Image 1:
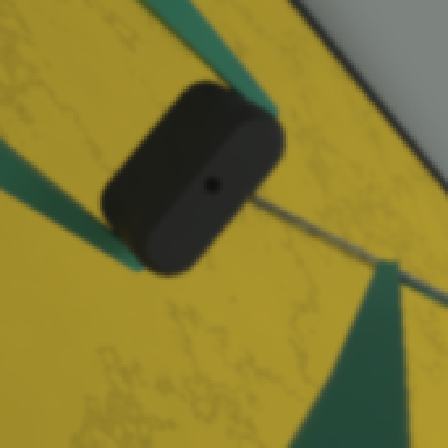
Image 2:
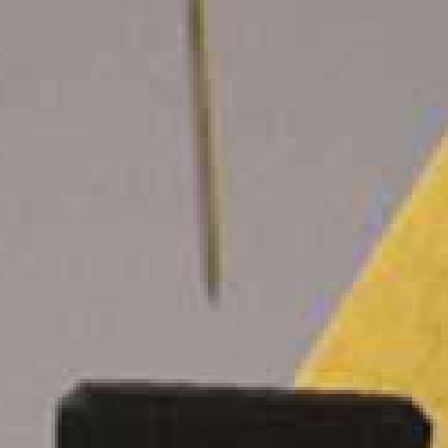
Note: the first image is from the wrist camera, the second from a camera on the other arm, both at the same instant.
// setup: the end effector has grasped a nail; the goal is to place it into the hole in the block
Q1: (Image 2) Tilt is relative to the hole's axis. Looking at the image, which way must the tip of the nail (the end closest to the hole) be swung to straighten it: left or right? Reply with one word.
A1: left

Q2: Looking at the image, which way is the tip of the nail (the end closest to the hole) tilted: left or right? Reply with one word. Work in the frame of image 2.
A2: right

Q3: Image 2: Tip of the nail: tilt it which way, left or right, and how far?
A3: 8° to the left

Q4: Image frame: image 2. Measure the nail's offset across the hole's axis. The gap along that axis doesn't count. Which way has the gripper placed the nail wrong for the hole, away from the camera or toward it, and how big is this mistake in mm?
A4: Away from the camera, 2.4 mm.

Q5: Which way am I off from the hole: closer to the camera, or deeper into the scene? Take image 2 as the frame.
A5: Deeper into the scene.

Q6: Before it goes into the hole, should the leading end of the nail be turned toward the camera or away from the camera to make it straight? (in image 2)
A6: away

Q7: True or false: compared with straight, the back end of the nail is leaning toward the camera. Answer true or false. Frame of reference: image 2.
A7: false

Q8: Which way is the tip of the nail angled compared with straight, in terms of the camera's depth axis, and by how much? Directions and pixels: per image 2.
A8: Toward the camera, 9°

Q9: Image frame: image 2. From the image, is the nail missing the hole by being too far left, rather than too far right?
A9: Yes

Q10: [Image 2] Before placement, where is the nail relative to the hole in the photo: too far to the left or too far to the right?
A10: It's too far to the left.

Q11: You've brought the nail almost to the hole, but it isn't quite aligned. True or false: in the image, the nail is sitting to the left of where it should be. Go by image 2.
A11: True
